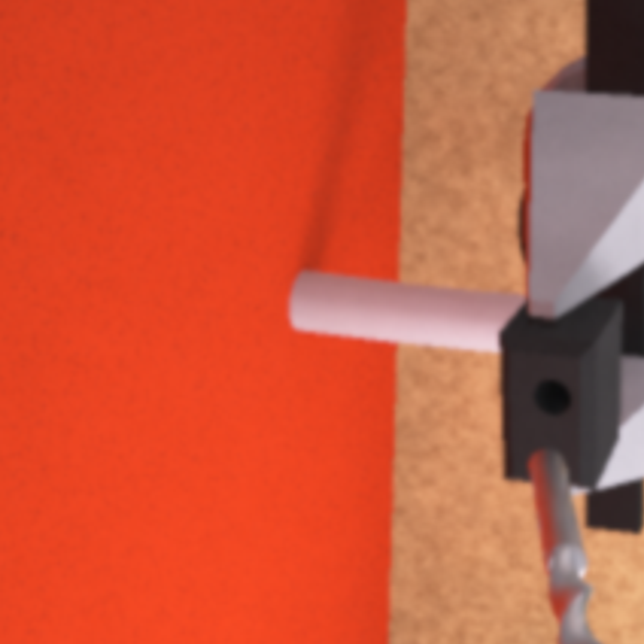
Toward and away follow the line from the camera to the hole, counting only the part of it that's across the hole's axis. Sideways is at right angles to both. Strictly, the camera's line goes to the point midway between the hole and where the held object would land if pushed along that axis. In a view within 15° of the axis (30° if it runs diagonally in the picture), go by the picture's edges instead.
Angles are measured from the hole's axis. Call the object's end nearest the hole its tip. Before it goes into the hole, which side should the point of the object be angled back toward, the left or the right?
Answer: It should be angled back toward the right.
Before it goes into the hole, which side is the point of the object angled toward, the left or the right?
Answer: It's angled toward the left.
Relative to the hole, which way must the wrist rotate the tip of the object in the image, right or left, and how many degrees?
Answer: Right, 14 degrees
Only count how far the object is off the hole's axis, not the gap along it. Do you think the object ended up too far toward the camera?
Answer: No
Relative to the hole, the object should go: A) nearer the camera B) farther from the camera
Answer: A
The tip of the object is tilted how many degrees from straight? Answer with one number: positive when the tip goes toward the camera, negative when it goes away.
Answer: -16°
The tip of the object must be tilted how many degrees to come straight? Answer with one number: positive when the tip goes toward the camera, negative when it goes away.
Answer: +16°
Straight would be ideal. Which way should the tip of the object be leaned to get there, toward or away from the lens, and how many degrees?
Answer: Toward the lens, 16°
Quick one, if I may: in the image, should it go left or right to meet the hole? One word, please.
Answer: left
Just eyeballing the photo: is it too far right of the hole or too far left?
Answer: It's too far right.
